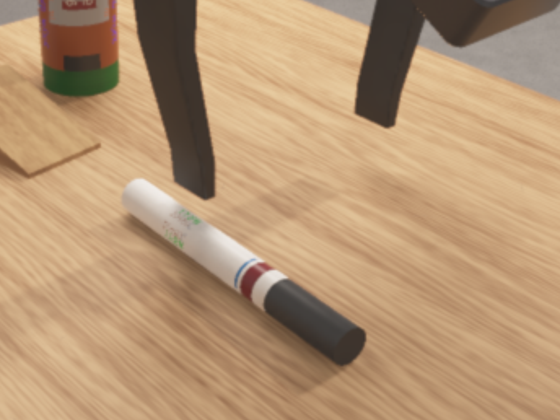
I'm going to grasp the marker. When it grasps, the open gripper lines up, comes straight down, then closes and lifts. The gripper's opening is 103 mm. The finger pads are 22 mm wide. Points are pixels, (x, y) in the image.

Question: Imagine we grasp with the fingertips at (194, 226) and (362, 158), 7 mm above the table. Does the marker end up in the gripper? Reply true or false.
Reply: false
